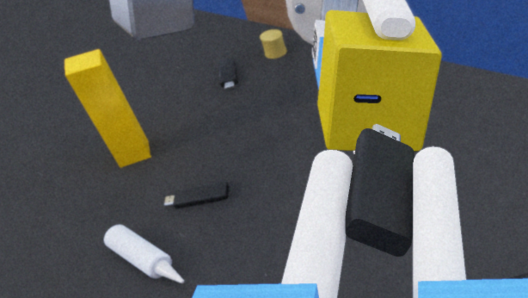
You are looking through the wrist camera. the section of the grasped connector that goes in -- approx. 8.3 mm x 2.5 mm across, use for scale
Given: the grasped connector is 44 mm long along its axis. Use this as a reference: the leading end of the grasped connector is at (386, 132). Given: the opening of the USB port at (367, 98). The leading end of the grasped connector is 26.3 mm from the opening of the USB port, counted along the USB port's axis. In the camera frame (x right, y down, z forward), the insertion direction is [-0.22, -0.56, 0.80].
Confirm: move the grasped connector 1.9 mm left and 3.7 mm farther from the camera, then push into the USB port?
No. Tilt the grasped connector's rear end 12° right and 6° farther from the camera, pivoting on its tip. Turn it 18° counterclockwise, as seen from its rear end. Then make that move, and slide it straight in.
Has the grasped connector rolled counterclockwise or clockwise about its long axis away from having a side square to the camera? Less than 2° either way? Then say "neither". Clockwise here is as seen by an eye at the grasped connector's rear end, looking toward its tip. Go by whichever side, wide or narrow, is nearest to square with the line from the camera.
Clockwise
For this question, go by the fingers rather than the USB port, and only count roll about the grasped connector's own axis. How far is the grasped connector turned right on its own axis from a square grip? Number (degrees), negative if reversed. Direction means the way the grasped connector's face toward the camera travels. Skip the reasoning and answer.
+30
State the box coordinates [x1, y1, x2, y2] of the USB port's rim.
[353, 94, 381, 103]
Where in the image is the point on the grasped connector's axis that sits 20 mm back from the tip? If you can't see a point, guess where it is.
(383, 174)
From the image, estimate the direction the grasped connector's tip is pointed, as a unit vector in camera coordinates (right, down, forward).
[0.01, -0.55, 0.84]
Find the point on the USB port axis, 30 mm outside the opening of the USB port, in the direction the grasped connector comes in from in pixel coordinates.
(386, 152)
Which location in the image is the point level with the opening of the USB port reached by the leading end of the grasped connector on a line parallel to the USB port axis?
(369, 86)
